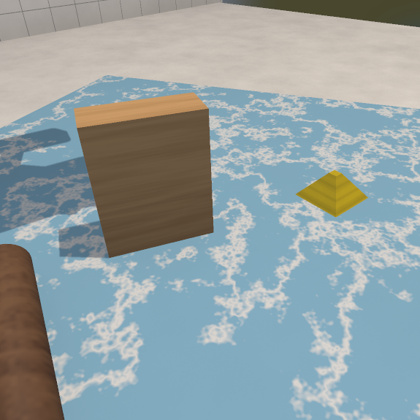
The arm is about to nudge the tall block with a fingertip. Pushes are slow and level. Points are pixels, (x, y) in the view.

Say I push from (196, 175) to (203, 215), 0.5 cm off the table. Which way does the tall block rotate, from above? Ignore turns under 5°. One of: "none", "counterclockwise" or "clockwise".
clockwise
